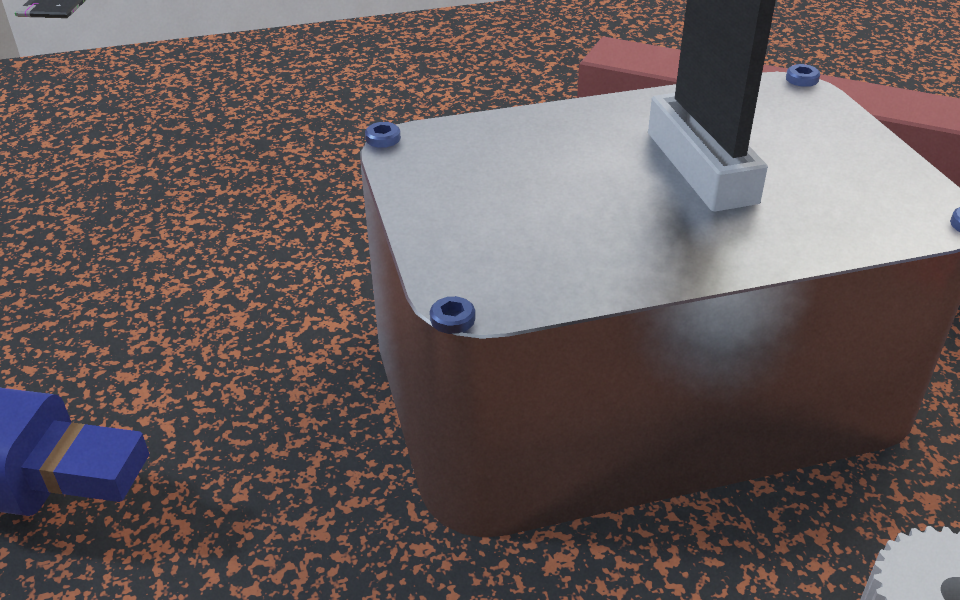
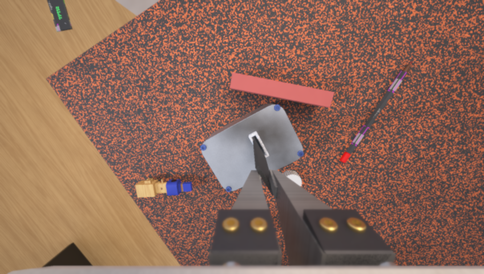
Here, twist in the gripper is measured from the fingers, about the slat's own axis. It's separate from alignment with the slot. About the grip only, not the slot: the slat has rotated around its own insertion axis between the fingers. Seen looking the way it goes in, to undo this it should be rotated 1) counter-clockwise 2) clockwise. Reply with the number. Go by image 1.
2
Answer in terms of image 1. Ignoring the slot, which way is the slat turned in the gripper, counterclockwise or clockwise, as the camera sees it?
It's turned counterclockwise in the gripper.
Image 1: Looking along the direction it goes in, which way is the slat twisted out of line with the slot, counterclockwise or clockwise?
It's twisted 2° counterclockwise out of line.
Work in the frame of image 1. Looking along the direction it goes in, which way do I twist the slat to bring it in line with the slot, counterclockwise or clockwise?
Twist it 2° clockwise.
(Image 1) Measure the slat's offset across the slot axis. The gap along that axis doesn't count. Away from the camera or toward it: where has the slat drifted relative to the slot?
Toward it
